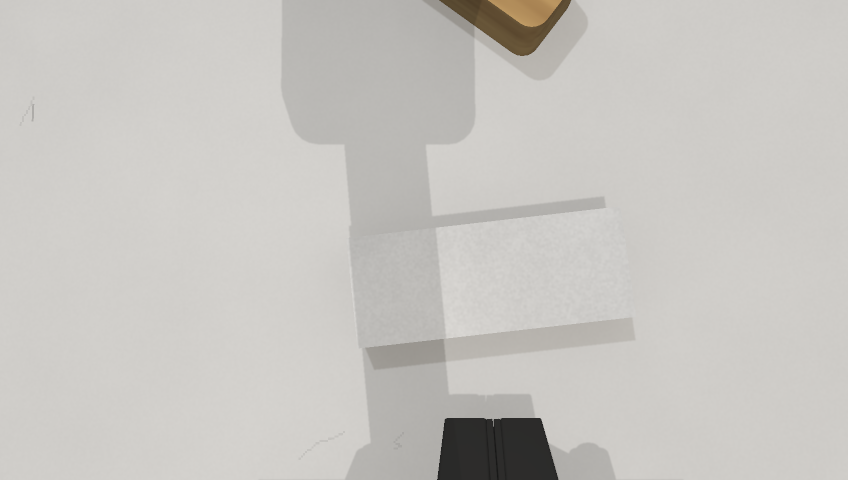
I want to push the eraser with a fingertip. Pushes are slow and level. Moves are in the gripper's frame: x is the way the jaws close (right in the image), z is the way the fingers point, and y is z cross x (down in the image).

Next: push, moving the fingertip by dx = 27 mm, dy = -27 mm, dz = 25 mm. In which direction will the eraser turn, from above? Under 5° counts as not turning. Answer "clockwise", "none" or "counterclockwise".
counterclockwise

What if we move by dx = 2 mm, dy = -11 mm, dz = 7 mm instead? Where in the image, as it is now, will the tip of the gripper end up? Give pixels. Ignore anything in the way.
(500, 370)
